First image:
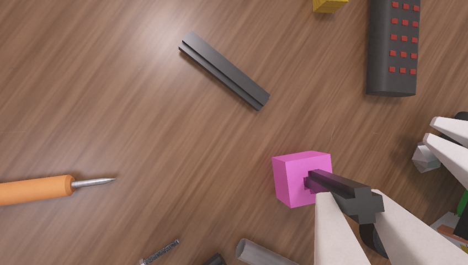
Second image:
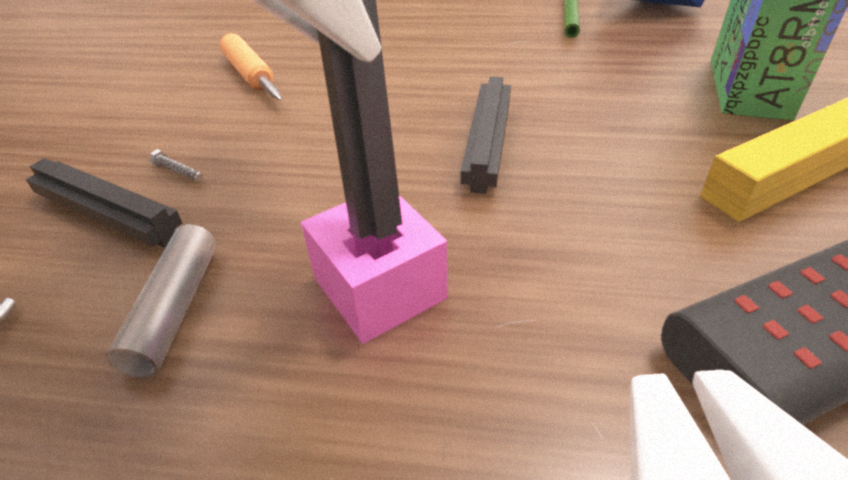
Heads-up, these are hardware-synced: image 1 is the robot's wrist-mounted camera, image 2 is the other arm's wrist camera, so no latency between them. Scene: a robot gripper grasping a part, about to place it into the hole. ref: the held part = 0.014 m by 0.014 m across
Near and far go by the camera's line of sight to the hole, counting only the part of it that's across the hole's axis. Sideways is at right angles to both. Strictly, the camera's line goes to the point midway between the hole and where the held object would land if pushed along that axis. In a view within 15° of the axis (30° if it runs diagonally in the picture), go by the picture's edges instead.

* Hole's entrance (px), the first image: (315, 181)
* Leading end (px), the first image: (317, 180)
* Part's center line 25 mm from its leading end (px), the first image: (329, 186)
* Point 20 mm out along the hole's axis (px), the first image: (332, 189)
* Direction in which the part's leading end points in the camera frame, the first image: [0.06, 0.05, 1.00]
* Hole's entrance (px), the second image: (372, 238)
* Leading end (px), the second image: (376, 228)
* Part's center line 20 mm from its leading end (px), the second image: (367, 163)
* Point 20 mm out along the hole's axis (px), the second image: (365, 184)
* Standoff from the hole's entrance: 3 mm
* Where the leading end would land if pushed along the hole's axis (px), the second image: (377, 236)
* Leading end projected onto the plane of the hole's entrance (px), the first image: (314, 179)
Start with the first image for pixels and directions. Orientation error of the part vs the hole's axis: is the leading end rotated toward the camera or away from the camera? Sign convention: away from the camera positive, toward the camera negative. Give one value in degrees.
16
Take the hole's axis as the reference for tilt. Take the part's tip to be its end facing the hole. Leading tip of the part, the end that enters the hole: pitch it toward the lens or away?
Toward the lens
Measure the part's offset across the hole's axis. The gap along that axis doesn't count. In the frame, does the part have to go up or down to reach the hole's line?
It has to go down in the frame.
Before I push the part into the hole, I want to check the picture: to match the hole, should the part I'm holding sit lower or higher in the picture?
lower
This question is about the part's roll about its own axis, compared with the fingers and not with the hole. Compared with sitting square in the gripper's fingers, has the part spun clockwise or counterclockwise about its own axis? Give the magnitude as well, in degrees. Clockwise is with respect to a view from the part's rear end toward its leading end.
3 deg counterclockwise
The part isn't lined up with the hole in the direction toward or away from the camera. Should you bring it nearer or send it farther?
Farther
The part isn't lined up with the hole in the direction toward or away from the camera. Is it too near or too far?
Too near
